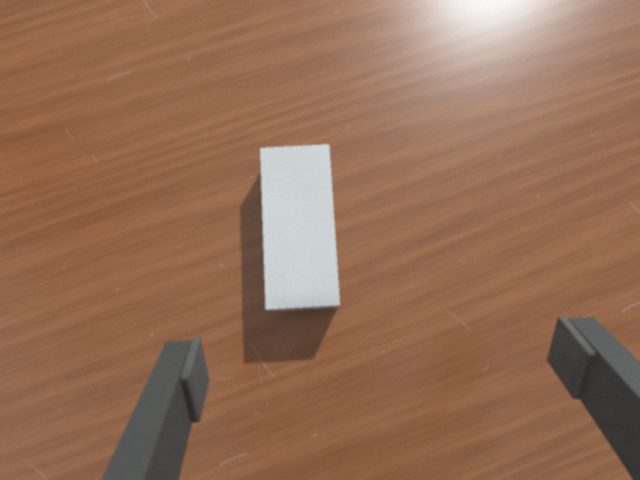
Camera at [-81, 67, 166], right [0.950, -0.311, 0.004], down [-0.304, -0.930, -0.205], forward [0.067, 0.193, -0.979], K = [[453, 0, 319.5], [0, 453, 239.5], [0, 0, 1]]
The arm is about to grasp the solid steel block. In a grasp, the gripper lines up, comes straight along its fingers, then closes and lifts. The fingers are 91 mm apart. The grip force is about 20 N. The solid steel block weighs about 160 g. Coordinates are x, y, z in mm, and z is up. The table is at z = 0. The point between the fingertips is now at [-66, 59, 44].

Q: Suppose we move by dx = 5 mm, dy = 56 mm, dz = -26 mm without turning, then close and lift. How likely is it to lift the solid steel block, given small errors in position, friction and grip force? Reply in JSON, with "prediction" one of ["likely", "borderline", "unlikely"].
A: {"prediction": "borderline"}
